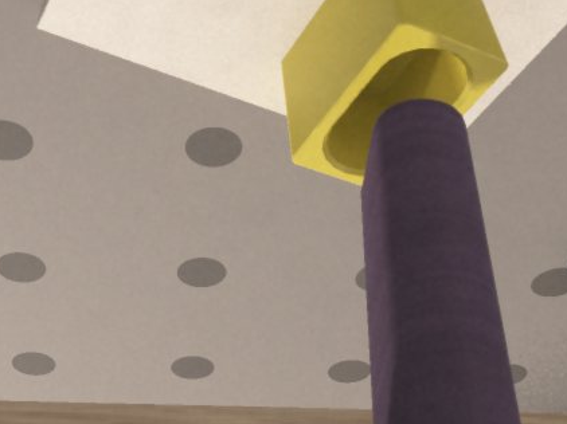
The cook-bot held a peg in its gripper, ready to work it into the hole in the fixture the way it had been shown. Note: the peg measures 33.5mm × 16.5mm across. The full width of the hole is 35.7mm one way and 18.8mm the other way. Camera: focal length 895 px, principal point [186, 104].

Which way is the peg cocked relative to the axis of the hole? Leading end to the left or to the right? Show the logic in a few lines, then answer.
Leading end at [411, 164]
30 mm back along its center line: [425, 296]
If it were straight, that would be at [444, 298]
The difference has a component of 17.6 px to the left
At about 6.26 px/mm, that's 17.6 / 6.26 = 2.8 mm
Its tail end leans asin(2.8 / 30) = 5° that way, so its leading end points to the right
=> Right
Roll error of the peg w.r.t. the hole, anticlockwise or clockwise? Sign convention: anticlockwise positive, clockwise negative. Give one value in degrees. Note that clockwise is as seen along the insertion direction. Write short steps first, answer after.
Across its leading end, its midline runs from [366, 161] to [455, 167]
Matched to the hole, that would run from [373, 148] to [447, 180]
So it's rolled about 25° anticlockwise
=> 25
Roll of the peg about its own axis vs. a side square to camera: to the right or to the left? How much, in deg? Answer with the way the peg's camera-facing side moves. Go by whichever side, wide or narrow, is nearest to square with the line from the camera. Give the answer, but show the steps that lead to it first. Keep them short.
Across its leading end, its midline runs from [366, 161] to [455, 167]
Square to the camera, that would run from [366, 168] to [456, 160]
So it's rolled about 14° to the right
=> Right, 14 degrees
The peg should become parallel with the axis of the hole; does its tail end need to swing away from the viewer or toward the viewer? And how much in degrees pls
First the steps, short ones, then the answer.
If it were straight, the peg would be seen about 48° from end-on
It's seen about 46° from end-on
Its tail end leans 48 - 46 = 2° toward the viewer, so its leading end points away from the viewer
=> Away, 2 degrees
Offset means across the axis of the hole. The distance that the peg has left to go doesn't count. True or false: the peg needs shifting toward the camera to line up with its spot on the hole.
False
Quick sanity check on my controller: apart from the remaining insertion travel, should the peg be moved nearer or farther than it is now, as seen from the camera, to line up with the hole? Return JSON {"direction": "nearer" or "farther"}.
{"direction": "farther"}
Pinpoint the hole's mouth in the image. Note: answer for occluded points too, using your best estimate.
[395, 116]
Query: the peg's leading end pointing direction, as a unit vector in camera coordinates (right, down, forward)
[0.10, -0.67, 0.74]
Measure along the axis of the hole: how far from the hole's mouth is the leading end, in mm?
15.8 mm
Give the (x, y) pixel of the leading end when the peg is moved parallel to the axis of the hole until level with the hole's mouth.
[396, 107]
